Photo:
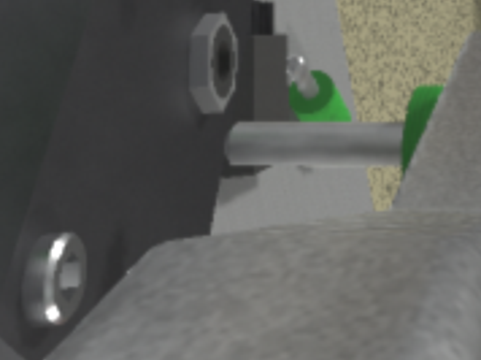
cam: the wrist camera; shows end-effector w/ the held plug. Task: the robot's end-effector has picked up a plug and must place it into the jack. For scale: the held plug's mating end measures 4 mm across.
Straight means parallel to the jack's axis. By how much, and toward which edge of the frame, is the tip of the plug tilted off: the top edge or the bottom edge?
5.6° toward the top edge

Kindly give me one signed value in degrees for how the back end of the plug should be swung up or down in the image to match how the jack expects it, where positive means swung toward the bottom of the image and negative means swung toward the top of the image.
-5.6°

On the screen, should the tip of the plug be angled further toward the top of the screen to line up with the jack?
No

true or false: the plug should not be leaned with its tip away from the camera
true

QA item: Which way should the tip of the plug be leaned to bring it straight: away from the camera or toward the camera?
The tip should be leaned 6.4° toward the camera.

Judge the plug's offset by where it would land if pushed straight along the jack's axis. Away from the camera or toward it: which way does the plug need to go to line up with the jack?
away

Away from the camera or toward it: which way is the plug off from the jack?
toward

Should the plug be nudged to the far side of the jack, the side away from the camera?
Yes

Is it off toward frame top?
No

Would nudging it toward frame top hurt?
No

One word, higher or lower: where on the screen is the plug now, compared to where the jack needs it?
lower
